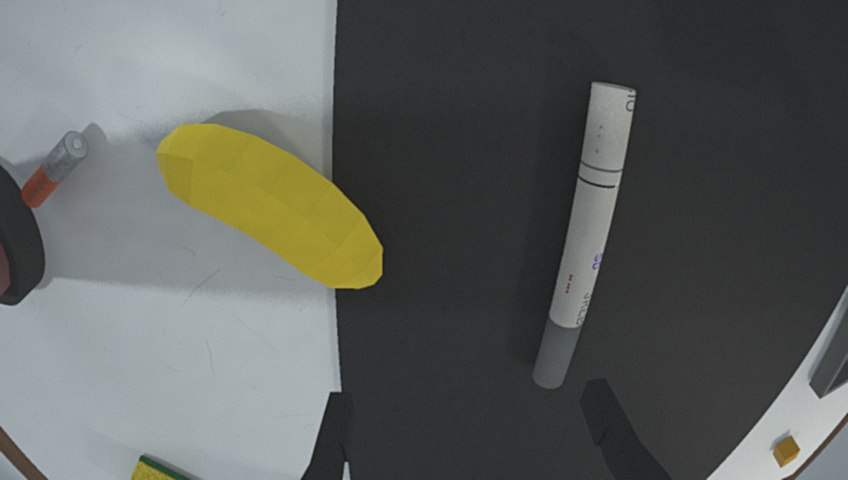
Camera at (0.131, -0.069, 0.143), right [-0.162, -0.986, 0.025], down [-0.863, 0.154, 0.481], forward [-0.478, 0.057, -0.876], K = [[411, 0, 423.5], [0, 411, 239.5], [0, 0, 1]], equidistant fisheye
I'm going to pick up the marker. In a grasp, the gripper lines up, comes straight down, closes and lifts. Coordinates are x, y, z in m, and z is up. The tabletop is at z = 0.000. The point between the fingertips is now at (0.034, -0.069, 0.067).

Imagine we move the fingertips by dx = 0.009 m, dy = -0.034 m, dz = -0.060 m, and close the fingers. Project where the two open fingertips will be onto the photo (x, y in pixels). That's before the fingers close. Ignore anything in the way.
(449, 255) and (611, 251)

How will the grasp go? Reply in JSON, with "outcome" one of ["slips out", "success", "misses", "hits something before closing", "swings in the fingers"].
{"outcome": "success"}
